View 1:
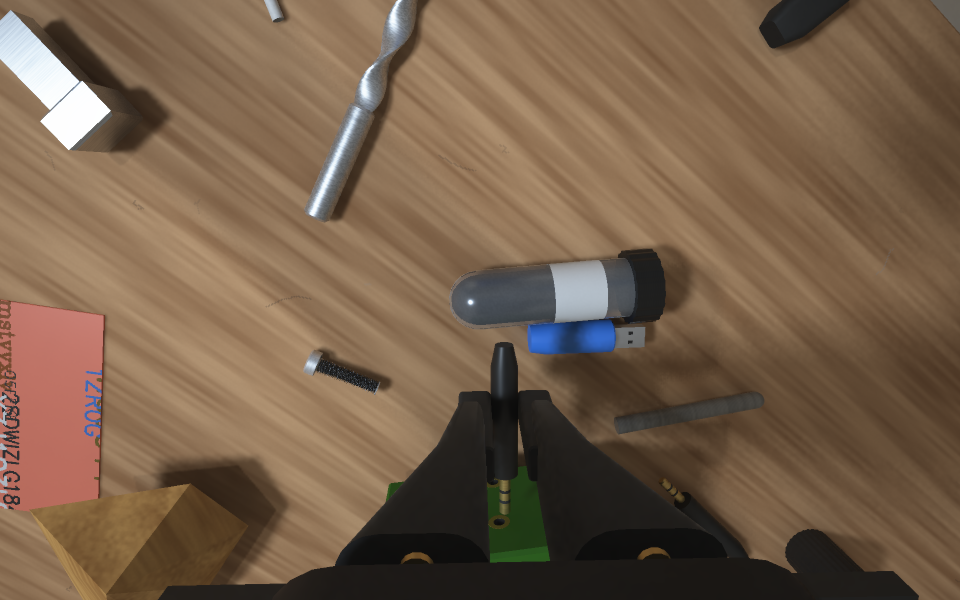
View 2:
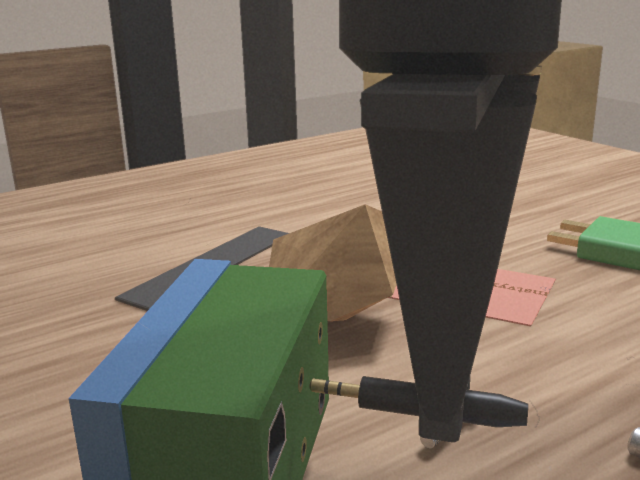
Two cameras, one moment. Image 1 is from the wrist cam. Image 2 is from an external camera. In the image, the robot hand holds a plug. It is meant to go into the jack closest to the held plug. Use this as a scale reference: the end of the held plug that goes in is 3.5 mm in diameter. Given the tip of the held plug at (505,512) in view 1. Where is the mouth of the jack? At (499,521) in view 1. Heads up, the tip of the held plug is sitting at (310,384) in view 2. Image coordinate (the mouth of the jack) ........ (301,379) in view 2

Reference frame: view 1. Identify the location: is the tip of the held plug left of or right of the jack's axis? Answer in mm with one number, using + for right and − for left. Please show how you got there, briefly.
Tip at (505,512), jack at (499,521)
Gap along the axis ≈ 3.2 mm
Pushed straight in, it lands at (506,521)
Its miss has a component of 6.8 px right
Scale that way ≈ 3.13 px/mm
Offset = 6.8 / 3.13 = 2.2 mm
So: 2.2
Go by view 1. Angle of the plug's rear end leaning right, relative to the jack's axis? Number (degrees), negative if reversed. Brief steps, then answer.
Tip at (505,512)
50 mm back along its center line: (504,363)
If it were straight, that would be at (489,364)
The difference has a component of 15.1 px right
At about 3.37 px/mm, that's 15.1 / 3.37 = 4.5 mm
Its rear end leans asin(4.5 / 50) = 5° that way, so its tip points left
So: 5
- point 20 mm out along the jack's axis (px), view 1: (492,465)
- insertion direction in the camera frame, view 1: [0.11, 0.97, 0.23]
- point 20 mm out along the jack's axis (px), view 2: (374,386)
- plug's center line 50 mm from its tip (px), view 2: (502,411)
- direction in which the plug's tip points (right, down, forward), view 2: [-0.96, -0.08, 0.28]
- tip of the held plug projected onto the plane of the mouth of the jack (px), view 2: (299,383)
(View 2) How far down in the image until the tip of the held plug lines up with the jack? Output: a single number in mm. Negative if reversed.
-1.1
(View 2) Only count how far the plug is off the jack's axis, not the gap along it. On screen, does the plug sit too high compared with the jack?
No
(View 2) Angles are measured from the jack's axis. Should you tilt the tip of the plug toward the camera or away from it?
toward
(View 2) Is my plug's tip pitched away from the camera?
Yes.
